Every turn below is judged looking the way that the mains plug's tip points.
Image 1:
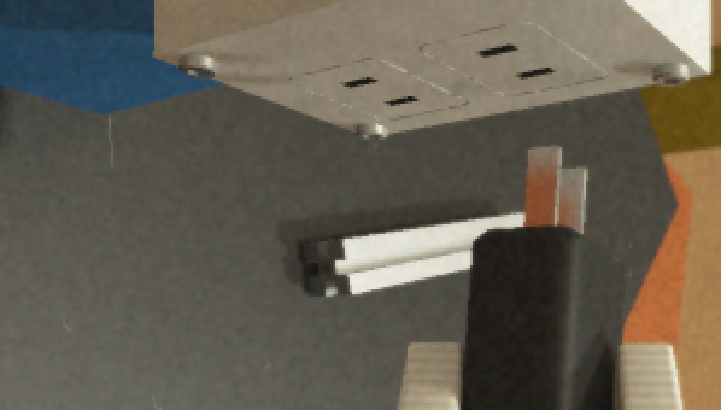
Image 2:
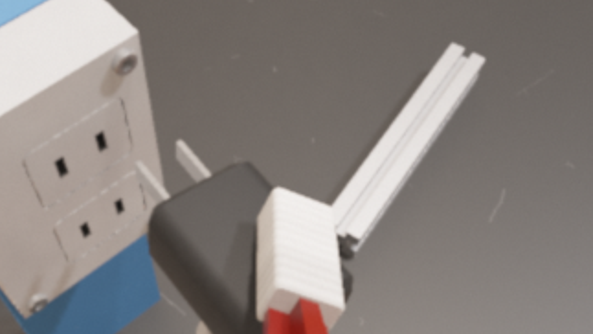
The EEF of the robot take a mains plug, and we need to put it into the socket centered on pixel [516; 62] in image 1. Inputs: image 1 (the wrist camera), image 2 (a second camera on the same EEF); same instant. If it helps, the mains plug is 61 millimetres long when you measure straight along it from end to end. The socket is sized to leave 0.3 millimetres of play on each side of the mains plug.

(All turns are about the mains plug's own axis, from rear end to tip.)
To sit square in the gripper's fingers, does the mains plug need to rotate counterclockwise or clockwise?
clockwise
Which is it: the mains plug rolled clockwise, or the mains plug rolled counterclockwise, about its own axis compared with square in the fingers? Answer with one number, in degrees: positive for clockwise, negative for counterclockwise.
-25
